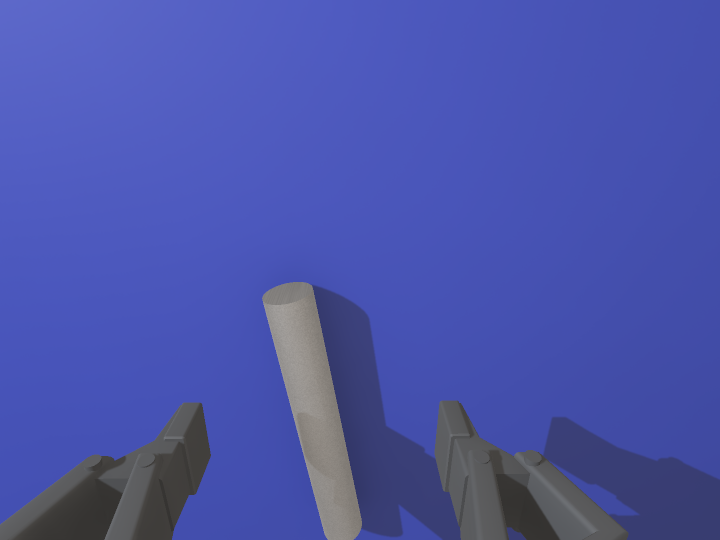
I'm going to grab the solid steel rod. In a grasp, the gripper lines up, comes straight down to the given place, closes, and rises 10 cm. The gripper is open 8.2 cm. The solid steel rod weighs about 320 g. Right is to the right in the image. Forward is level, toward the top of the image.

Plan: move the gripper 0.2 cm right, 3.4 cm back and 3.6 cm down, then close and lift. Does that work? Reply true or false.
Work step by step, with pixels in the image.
Open fingertips: (246, 428) and (420, 427)
Their height above the table: 0.5 cm
Way in: clear.
The fingers overlap it by 1.5 cm from their tips.
Width at the pads: 2.2 cm
Once gripped, the pads press on it head-on.
Weight: about 320 g
Center of mass: (318, 424), 0.6 cm horizontally from the middle of where it's gripped
The pads can hold that.
Answer: true
